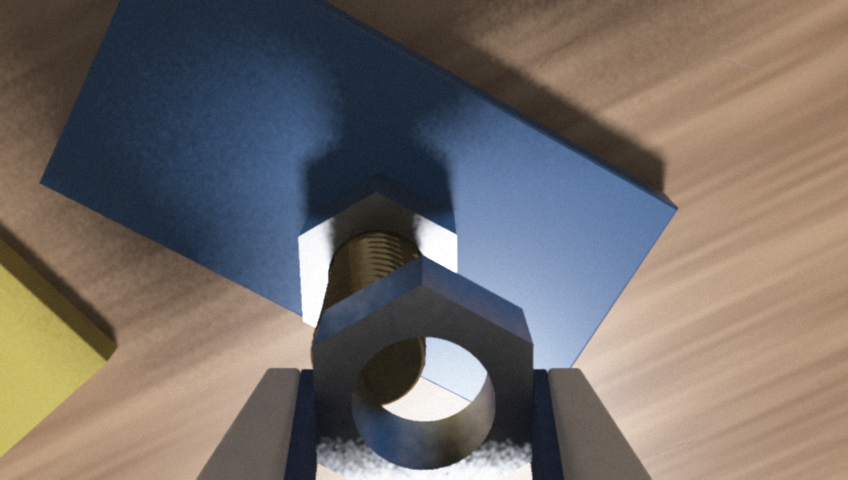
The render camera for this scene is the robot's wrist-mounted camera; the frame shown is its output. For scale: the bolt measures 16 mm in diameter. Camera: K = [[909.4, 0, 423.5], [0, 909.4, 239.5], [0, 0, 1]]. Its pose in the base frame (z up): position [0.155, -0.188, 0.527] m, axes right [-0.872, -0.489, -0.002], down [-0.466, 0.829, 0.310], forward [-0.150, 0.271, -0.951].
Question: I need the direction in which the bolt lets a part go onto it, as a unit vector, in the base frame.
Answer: [0.00, 0.00, -1.00]
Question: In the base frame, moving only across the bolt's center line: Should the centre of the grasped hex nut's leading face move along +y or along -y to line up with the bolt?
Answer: +y
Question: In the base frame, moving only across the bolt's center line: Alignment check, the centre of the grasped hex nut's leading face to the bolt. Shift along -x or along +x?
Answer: +x
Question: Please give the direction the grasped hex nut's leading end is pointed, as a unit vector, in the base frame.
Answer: [-0.04, 0.06, -1.00]
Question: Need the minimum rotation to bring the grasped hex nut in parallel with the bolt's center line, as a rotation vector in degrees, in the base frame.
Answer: [-3, -2, 0]
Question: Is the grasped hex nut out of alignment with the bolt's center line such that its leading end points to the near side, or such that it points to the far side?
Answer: far side
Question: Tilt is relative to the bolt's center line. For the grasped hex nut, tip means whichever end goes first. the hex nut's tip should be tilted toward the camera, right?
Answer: yes
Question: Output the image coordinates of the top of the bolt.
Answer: (367,357)
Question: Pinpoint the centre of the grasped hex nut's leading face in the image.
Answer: (424,362)
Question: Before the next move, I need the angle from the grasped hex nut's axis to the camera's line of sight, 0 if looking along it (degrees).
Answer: 22
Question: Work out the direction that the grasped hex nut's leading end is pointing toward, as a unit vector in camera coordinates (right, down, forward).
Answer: [0.01, -0.24, 0.97]
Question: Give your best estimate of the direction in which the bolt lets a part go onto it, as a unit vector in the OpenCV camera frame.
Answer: [0.00, -0.31, 0.95]
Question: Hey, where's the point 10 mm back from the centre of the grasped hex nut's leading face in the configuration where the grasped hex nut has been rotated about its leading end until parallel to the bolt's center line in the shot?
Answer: (424,398)
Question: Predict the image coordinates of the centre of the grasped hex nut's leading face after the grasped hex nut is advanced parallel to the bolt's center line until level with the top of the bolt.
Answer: (424,358)
